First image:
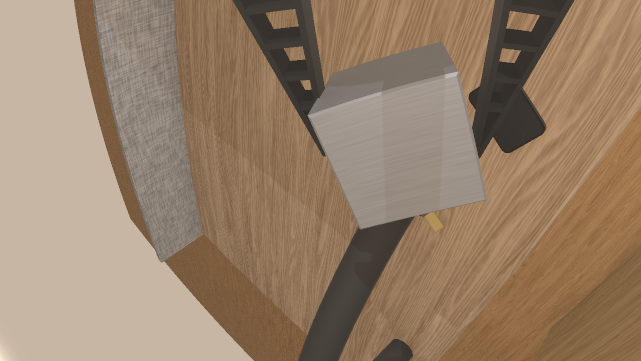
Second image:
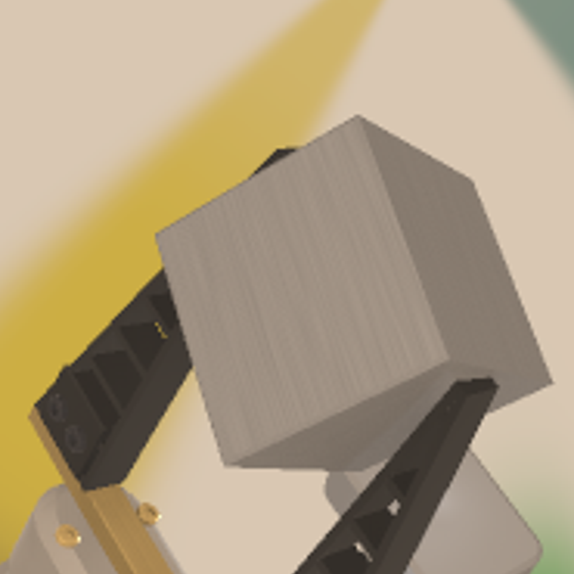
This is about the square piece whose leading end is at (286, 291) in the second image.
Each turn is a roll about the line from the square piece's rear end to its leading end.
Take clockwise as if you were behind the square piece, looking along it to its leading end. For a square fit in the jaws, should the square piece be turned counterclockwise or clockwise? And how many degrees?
Clockwise, 17°
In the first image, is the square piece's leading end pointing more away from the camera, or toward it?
Away
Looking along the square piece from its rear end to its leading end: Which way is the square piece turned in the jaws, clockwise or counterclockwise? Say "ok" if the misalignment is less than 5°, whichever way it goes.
Counterclockwise
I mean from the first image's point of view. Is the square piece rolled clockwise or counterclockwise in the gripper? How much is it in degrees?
Counterclockwise, 17°
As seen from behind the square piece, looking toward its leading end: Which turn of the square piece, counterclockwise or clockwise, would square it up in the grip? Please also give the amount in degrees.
Clockwise, 17°
